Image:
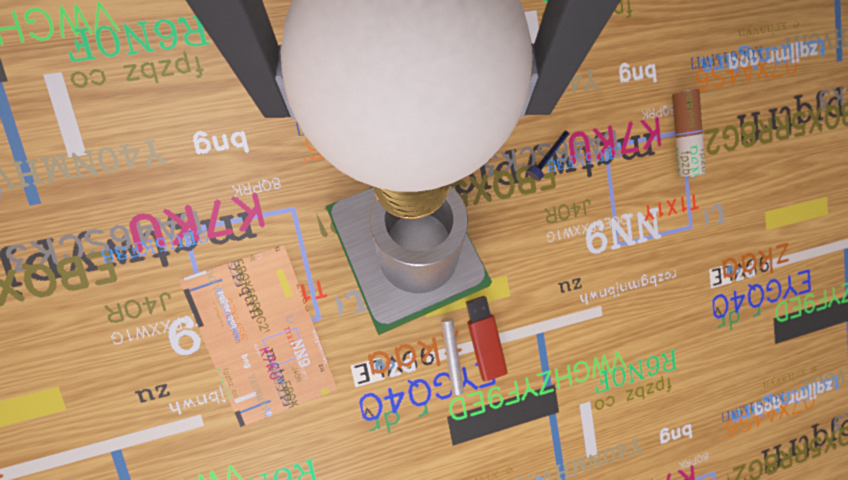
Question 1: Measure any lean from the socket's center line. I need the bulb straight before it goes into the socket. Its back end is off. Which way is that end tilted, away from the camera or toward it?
Toward the camera.

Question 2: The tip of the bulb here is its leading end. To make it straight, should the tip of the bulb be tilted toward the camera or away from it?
The tip should be tilted 2° toward the camera.

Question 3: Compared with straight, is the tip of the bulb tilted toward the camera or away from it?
The tip is tilted 2° away from the camera.

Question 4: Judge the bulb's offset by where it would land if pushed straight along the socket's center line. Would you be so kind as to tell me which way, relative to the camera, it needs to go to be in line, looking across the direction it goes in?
Away from the camera

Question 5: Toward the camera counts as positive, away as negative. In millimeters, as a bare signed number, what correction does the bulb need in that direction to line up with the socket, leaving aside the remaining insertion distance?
-1.0

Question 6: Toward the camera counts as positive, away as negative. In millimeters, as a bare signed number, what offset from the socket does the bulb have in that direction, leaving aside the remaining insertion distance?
1.0

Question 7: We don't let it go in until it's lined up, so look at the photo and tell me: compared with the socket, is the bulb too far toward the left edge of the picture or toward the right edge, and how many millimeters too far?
Toward the left edge, 2.8 mm

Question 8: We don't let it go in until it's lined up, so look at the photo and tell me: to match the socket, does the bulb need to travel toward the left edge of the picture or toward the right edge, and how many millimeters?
Toward the right edge, 2.8 mm

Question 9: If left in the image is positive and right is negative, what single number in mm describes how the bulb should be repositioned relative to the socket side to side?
-2.8 mm
